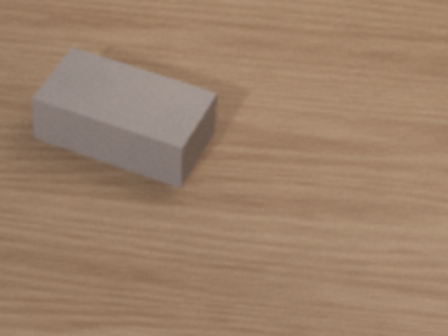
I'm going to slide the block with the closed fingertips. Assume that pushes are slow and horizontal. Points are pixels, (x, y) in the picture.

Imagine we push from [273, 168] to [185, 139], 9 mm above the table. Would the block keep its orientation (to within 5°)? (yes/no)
yes
